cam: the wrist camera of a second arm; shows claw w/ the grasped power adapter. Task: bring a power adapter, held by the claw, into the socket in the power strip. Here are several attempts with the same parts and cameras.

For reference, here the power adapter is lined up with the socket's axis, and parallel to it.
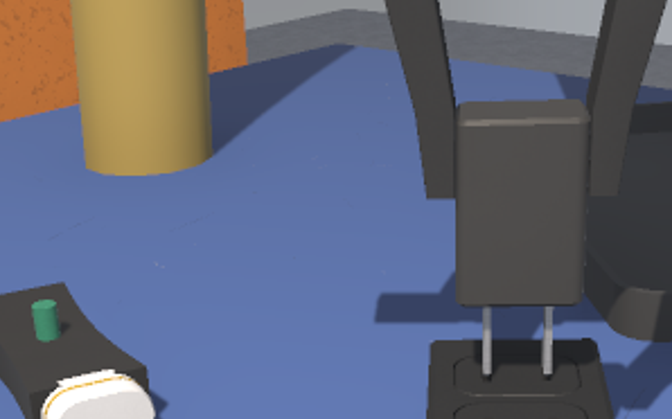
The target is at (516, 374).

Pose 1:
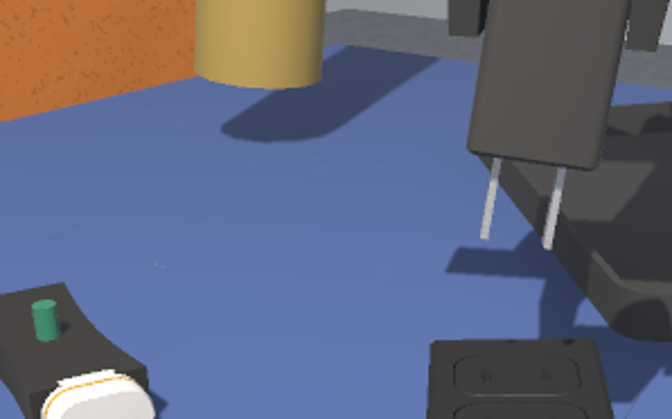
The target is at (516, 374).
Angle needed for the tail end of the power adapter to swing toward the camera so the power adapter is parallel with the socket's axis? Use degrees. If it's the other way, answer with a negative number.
+6
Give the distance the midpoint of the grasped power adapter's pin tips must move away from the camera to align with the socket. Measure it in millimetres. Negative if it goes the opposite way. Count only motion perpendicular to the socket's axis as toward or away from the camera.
+2.1
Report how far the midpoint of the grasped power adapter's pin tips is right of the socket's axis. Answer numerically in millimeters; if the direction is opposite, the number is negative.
-0.8
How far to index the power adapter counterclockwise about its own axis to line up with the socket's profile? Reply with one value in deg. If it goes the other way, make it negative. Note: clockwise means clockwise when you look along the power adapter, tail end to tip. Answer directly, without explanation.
+2

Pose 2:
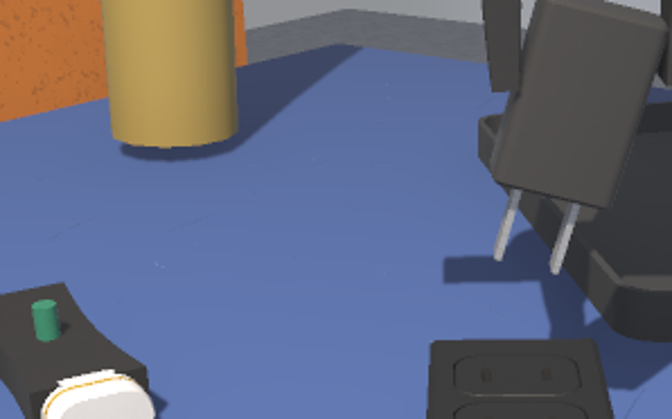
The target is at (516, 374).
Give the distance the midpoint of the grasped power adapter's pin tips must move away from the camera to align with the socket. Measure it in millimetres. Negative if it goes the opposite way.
-15.5
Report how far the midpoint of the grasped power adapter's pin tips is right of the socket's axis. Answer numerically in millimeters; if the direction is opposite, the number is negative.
+1.4
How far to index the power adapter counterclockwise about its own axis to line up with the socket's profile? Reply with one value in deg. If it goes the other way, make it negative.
-1

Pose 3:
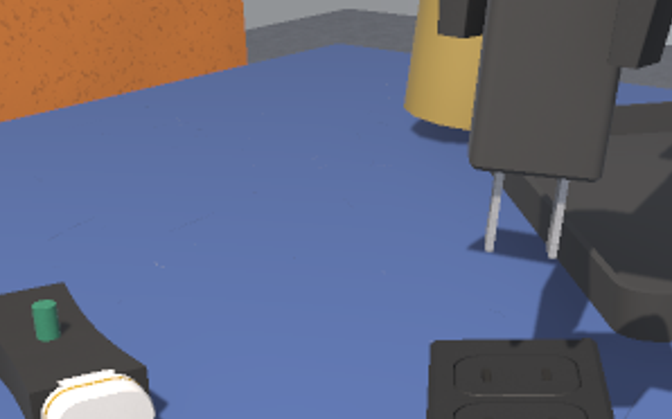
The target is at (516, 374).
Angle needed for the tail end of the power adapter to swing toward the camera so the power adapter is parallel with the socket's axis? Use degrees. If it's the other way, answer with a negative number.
+3
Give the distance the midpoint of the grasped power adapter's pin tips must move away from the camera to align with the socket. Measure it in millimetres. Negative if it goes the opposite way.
+2.5
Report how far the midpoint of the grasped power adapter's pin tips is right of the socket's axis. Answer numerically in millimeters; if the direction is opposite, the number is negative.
+0.2
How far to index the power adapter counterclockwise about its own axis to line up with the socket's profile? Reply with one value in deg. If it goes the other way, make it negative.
-1

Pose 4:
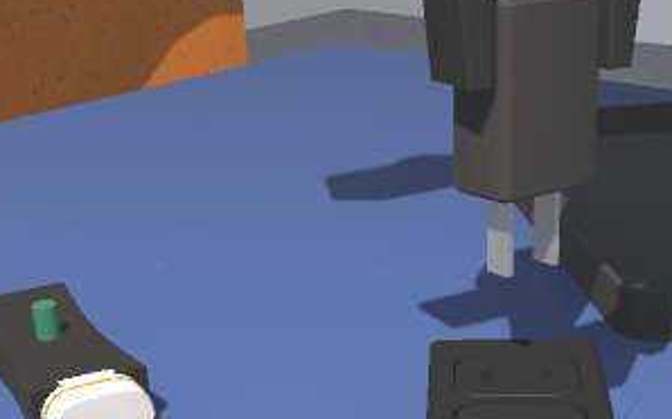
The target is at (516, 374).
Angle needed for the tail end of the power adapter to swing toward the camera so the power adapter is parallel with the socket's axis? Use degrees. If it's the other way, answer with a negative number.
+3
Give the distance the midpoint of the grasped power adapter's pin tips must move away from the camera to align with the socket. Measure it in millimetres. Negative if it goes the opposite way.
-5.8
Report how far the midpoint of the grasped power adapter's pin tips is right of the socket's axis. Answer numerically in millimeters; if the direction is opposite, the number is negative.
+1.0
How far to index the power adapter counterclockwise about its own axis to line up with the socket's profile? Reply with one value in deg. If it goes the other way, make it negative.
-39

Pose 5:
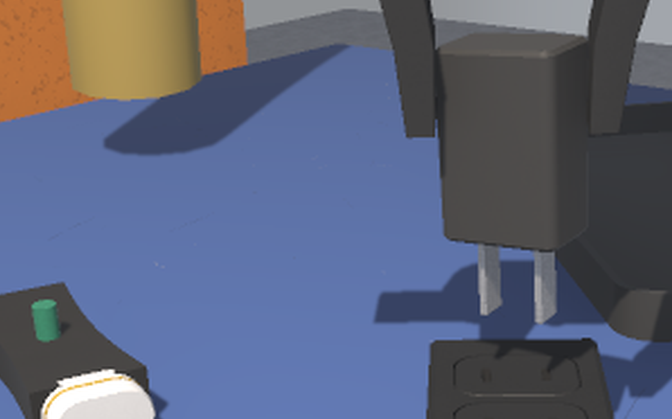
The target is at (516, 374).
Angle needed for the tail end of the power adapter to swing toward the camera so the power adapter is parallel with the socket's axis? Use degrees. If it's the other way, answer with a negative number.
0
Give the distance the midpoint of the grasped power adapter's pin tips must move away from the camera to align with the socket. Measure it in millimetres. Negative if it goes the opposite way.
+2.2
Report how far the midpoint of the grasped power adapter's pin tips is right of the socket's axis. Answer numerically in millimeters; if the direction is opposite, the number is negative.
+0.1
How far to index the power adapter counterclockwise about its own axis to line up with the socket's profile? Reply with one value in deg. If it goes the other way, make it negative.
+30

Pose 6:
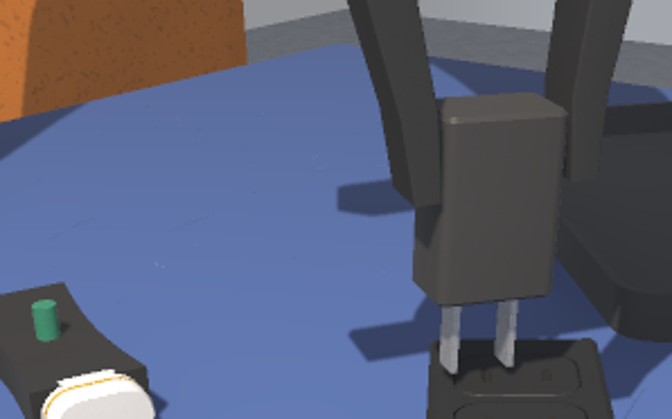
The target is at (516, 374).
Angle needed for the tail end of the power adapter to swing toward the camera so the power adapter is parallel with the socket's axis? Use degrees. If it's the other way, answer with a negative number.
-1
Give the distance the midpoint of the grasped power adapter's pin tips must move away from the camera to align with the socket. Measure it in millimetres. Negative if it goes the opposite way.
+1.1
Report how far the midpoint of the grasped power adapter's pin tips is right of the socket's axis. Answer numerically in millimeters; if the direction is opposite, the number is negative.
-8.6
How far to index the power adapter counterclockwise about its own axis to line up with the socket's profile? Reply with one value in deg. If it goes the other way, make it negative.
-22

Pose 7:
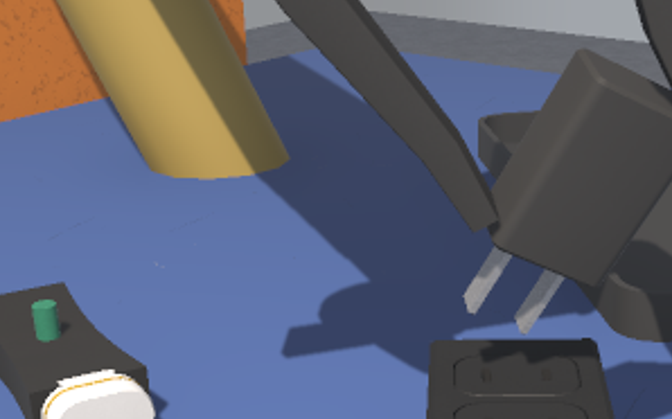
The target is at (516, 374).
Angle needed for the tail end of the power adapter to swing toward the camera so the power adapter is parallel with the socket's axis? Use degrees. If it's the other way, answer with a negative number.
-5
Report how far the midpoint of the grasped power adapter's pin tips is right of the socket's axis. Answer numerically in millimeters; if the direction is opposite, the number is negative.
-4.9
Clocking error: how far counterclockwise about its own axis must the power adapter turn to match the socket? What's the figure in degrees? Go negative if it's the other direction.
-13
